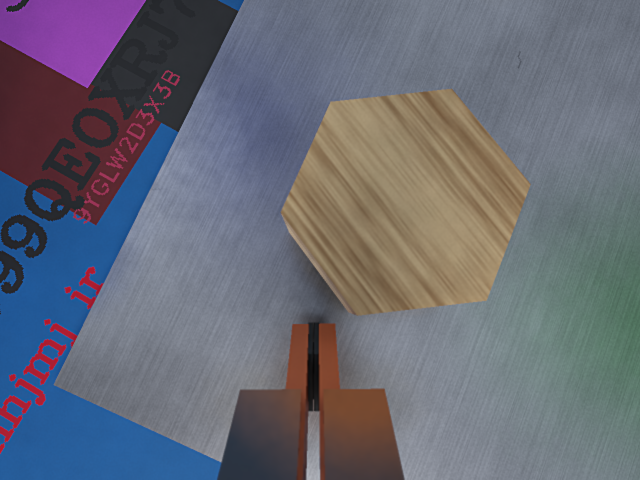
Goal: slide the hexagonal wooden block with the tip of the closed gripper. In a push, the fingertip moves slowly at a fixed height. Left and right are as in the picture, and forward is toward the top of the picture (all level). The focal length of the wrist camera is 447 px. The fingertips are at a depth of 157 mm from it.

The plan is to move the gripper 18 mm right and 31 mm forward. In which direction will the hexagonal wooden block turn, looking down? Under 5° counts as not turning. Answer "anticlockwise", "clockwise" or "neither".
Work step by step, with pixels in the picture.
The push goes from [314, 349] to [364, 262].
In the picture, it goes mostly up.
The center of mass is at [395, 211]. Projected to the push's height, it's at [392, 214].
The push's line passes through the center of mass.
Pushing up, through the center of mass, slides it with almost no turn.
Answer: neither
